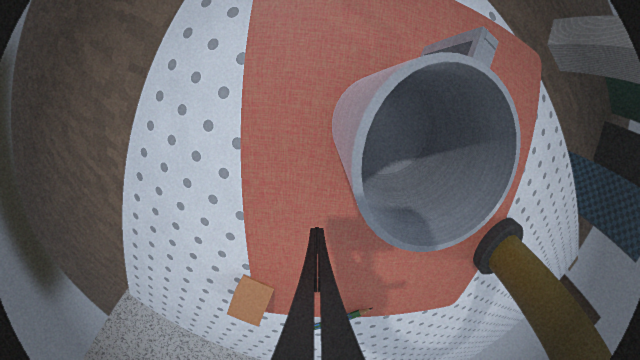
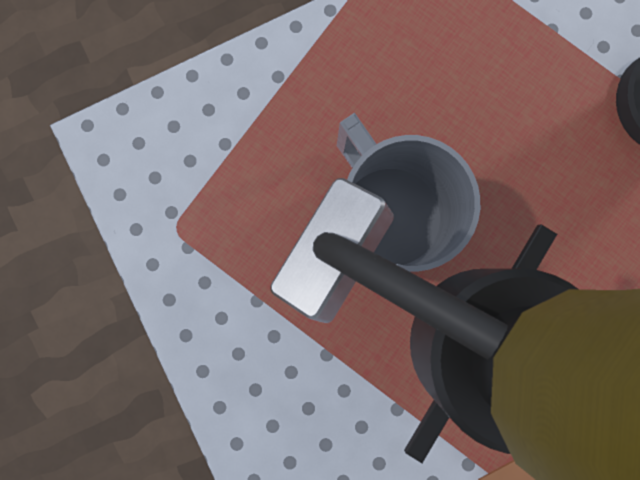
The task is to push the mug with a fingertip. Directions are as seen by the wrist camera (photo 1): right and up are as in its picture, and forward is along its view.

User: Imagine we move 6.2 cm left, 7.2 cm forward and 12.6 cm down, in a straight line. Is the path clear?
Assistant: Yes

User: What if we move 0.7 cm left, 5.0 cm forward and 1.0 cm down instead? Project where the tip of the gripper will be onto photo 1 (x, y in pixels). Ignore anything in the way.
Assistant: (309, 230)

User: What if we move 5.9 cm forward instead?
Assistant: (317, 217)

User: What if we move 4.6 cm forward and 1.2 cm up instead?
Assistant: (317, 205)

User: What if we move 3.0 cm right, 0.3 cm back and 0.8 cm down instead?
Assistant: (366, 246)

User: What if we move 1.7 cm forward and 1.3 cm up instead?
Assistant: (317, 209)

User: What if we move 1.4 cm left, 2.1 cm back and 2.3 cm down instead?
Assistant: (290, 282)
